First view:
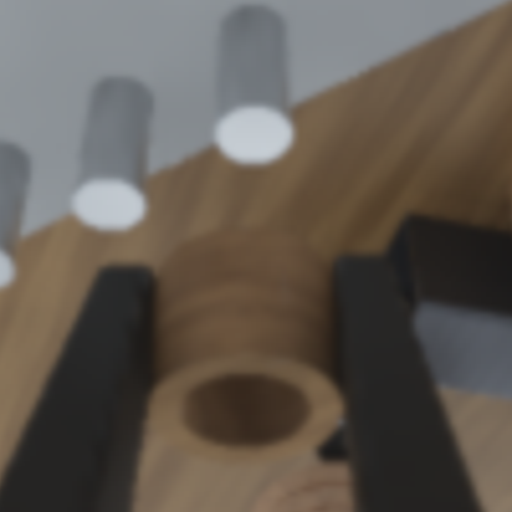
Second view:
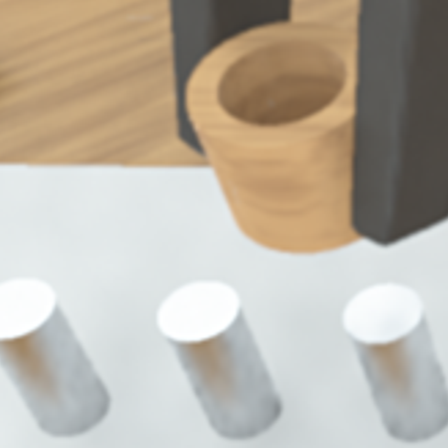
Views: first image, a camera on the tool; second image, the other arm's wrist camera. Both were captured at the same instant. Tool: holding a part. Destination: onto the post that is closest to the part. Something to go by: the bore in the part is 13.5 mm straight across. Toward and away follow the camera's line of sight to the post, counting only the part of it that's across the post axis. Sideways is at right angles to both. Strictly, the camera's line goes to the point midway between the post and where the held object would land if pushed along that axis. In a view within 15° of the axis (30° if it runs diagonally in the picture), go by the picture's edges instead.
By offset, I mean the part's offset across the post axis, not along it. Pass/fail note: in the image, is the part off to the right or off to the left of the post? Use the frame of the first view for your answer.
Off to the left
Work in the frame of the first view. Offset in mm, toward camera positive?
-1.6 mm
